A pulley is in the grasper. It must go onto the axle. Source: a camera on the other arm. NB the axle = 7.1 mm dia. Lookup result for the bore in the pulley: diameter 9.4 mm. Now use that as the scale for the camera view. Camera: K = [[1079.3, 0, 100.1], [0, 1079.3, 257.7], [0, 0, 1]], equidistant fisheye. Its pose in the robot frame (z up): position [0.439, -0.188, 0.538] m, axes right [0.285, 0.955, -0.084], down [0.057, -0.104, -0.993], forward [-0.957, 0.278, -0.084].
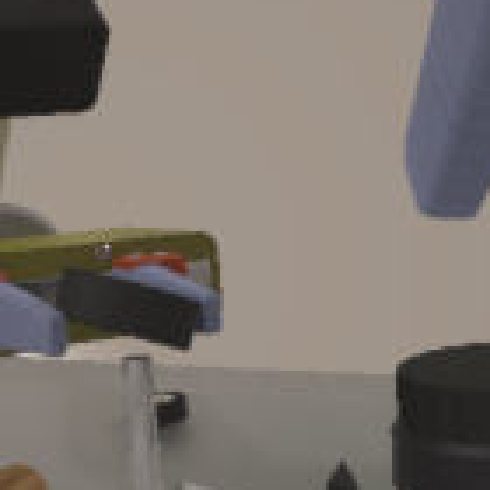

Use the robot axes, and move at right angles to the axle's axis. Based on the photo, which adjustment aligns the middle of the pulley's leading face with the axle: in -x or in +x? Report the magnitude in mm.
Unclear from this view: somewhere between 7 mm -x and 4 mm +x. A closer look or another angle would help.
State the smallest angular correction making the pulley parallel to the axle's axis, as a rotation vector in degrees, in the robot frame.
[22, 2, 0]
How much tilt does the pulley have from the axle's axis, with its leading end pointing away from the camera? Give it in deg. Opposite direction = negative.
-9
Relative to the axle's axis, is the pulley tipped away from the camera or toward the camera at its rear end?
away
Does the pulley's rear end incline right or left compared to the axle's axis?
right
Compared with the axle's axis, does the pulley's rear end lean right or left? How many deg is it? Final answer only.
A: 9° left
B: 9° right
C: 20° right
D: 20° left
C
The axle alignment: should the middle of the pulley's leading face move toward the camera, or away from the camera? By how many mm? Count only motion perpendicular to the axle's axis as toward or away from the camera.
Can't tell exactly from this view: somewhere between 5 mm toward and 15 mm away. A closer look or another angle would help.
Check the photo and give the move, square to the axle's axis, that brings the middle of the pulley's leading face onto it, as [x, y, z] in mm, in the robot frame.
[0.7, 3.5, 0.0]
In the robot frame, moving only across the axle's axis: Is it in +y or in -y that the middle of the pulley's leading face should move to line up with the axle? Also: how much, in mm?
+y, 4 mm
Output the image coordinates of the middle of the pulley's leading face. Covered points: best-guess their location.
(119, 334)
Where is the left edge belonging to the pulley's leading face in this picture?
(50, 315)
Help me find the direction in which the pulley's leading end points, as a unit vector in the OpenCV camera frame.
[-0.26, 0.96, -0.06]
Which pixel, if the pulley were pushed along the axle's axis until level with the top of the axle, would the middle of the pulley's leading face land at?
(122, 359)
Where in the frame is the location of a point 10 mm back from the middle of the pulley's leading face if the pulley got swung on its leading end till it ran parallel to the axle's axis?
(116, 292)
